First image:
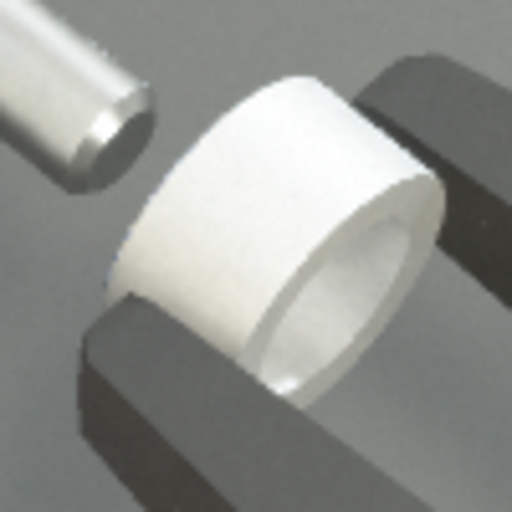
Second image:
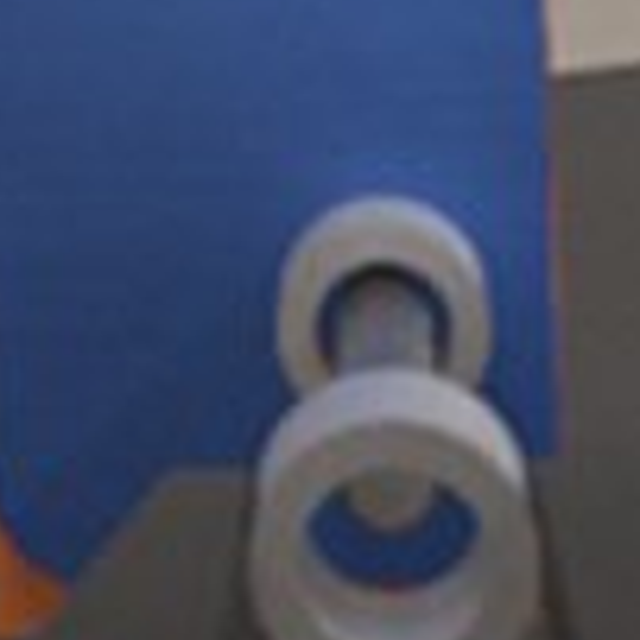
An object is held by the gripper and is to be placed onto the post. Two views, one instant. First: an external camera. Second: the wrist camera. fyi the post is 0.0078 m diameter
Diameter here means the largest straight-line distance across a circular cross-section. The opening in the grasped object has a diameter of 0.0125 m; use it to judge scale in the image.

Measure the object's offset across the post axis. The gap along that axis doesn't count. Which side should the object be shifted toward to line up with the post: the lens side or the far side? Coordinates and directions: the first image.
the far side

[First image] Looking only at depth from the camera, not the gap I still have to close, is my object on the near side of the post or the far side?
It's on the near side.

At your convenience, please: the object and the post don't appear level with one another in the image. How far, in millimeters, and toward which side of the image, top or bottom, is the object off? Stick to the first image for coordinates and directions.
Toward the top, 0.8 mm
